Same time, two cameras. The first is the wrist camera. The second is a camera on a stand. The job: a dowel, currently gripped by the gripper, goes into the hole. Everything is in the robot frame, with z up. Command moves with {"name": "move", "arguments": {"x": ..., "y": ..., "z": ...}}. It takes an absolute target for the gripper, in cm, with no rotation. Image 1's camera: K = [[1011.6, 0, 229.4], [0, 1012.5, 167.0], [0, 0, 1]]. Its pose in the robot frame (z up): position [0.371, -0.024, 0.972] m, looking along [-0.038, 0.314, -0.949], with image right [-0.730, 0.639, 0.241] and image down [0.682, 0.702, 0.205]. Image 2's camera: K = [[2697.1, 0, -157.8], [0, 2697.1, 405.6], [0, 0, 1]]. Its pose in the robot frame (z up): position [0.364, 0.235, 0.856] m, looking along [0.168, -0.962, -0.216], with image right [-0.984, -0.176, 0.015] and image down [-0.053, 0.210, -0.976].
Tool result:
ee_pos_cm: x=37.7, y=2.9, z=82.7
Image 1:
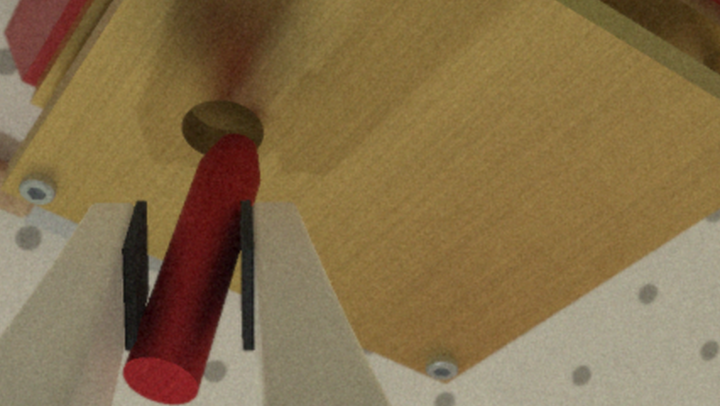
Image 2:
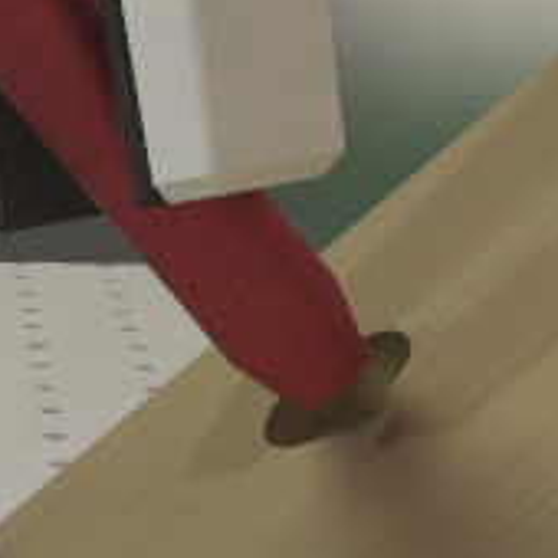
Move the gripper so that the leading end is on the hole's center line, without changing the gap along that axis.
{"name": "move", "arguments": {"x": 37.8, "y": 2.6, "z": 82.7}}
